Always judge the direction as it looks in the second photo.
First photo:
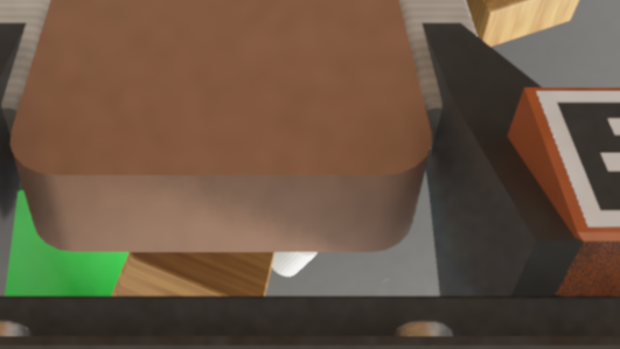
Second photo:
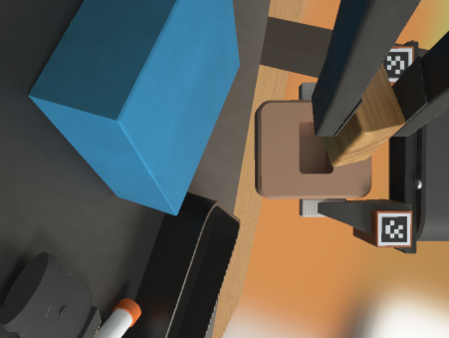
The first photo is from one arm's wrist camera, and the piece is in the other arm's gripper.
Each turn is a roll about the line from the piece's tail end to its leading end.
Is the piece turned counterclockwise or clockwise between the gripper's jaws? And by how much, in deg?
counterclockwise, 13°
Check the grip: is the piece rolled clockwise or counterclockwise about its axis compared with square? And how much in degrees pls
counterclockwise, 13°
